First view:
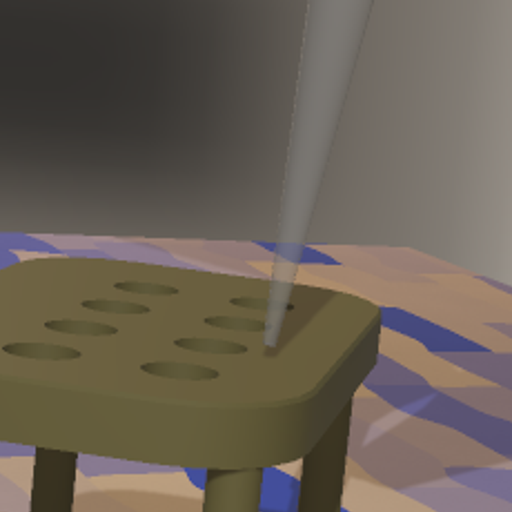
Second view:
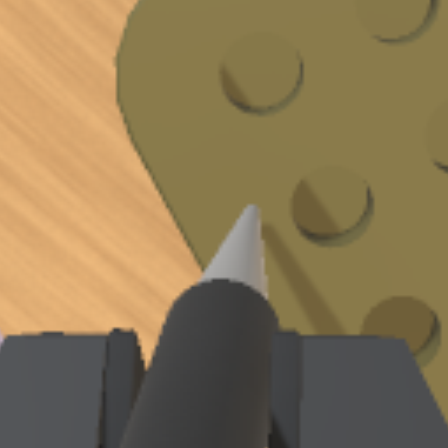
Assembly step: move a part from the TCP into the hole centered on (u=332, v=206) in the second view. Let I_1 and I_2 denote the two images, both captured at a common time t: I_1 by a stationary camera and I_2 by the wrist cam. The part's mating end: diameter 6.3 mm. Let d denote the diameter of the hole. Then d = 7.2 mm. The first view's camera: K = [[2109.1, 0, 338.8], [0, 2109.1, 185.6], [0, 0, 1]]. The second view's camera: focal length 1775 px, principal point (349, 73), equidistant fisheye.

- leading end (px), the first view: (269, 344)
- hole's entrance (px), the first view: (211, 345)
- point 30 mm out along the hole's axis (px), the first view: (243, 39)
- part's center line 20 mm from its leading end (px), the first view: (311, 140)
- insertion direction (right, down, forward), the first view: [-0.11, 0.99, 0.12]
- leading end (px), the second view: (251, 211)
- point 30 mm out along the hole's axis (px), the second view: (364, 281)
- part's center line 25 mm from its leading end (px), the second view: (233, 289)
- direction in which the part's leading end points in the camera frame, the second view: [0.00, -0.15, 0.99]
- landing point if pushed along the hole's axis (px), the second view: (251, 208)
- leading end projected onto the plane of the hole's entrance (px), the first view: (267, 360)
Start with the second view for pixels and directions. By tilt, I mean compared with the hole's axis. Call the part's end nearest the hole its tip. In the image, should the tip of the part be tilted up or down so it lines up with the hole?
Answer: down
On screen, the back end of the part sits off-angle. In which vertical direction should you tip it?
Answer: Up
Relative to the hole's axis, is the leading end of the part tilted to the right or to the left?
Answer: right
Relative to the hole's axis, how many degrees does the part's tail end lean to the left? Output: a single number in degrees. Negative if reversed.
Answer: 4.9
